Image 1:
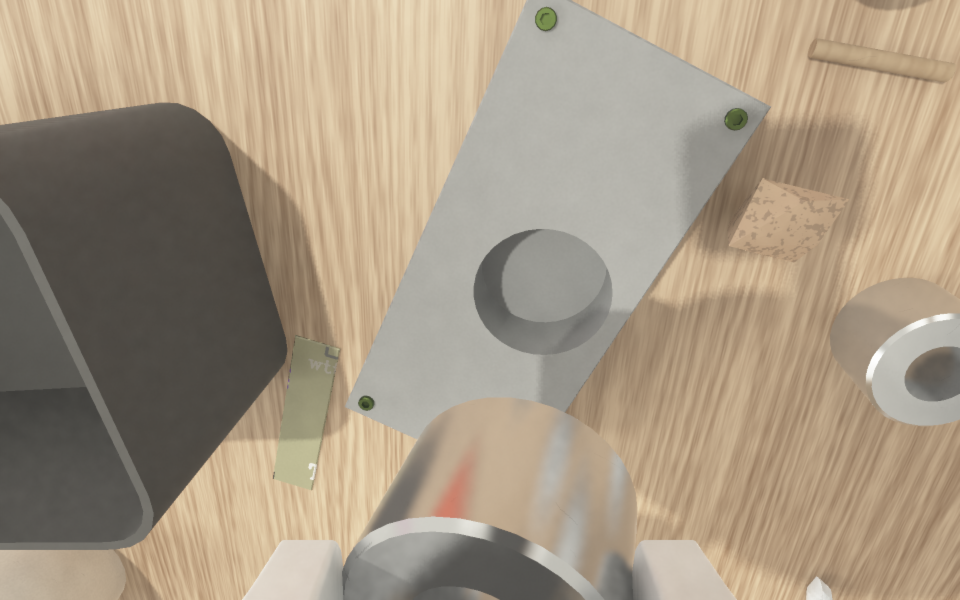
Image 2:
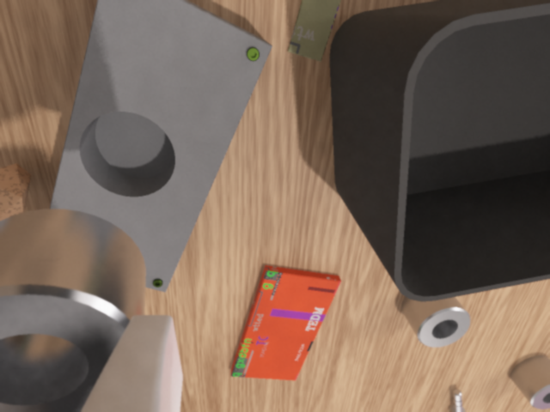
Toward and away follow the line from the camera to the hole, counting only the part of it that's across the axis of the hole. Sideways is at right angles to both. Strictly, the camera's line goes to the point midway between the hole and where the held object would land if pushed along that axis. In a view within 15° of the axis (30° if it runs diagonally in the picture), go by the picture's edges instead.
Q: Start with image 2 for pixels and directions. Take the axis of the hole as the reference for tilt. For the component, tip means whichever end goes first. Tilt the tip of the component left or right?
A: Right
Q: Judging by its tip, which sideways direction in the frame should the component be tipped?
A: Right
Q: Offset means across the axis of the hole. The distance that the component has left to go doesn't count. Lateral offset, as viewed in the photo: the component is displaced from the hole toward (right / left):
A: Right
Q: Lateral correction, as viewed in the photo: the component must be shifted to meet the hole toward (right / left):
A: Left
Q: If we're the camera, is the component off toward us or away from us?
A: toward us
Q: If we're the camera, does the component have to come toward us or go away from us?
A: away from us
